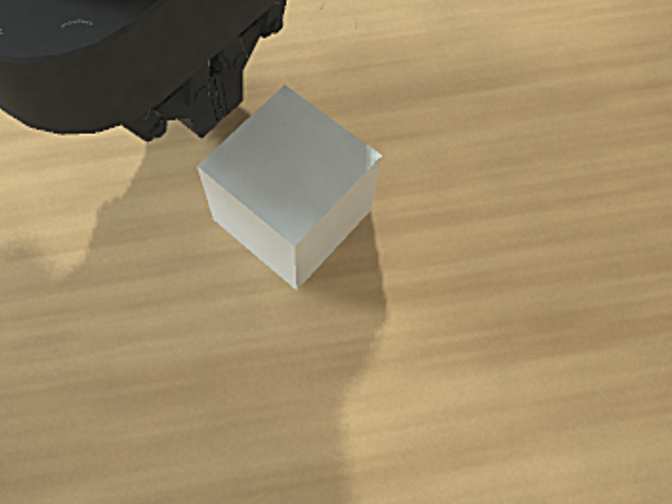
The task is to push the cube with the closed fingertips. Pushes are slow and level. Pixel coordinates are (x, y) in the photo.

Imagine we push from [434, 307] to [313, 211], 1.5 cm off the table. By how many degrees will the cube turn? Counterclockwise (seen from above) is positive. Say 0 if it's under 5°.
0
